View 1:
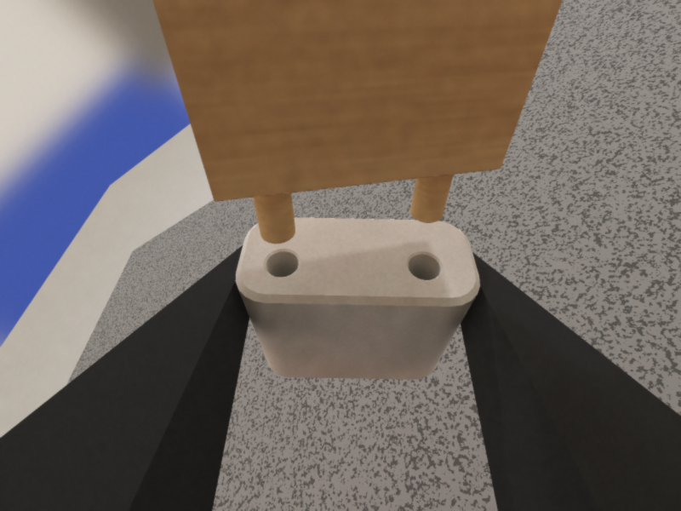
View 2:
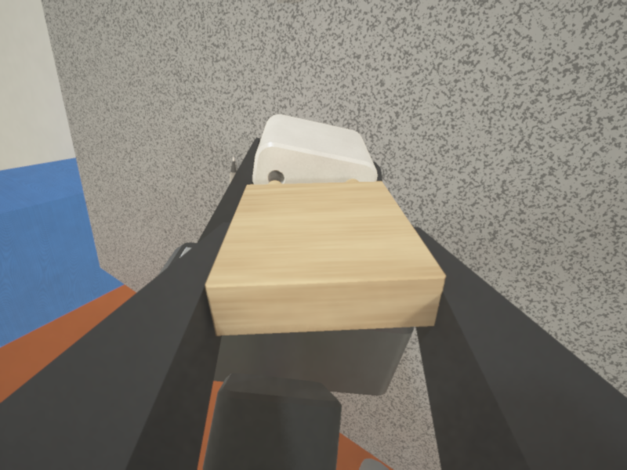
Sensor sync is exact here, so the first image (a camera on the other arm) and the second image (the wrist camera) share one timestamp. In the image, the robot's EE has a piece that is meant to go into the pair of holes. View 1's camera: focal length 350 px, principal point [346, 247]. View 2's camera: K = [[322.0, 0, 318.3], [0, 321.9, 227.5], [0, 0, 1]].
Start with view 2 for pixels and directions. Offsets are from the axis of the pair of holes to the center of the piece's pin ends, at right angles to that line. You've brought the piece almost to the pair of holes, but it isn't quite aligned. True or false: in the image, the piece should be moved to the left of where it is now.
True
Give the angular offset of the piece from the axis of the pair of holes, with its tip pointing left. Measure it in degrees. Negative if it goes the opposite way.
1
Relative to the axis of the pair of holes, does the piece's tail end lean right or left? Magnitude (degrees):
right, 1 deg
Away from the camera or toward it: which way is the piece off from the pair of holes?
toward
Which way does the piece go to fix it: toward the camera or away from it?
Away from the camera, 3.6 mm.
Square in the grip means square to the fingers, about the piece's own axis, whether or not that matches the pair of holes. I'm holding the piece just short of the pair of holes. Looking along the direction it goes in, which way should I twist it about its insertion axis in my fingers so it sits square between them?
Clockwise
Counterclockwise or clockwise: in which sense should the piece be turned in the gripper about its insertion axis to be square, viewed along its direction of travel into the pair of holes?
Clockwise
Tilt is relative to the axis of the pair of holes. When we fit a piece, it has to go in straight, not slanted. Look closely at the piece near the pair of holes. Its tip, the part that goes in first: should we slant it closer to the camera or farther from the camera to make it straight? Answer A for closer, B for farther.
A
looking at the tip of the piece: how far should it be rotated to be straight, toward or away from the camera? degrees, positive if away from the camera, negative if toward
-6°
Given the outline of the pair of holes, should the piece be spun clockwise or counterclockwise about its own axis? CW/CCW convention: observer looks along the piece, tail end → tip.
clockwise
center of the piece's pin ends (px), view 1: [354, 224]
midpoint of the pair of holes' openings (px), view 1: [353, 264]
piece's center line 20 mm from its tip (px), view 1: [358, 133]
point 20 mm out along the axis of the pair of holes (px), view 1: [357, 196]
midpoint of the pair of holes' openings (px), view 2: [311, 185]
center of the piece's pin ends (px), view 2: [313, 187]
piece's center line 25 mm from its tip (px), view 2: [316, 212]
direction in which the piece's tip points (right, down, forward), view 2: [-0.05, -0.46, 0.88]
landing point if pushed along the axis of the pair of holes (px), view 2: [313, 177]
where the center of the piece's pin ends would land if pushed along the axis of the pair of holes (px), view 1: [353, 251]
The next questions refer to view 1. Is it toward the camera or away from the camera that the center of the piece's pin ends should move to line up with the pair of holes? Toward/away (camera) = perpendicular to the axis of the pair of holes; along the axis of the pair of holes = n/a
toward
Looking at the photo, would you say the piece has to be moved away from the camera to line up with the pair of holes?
No
